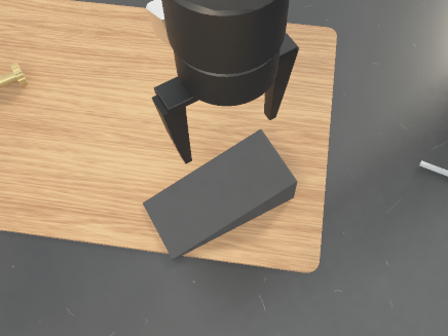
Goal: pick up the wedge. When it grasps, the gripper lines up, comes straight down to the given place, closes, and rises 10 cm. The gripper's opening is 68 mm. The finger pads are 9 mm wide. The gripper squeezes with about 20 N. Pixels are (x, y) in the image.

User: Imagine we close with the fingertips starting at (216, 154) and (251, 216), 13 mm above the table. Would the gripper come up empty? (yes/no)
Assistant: no
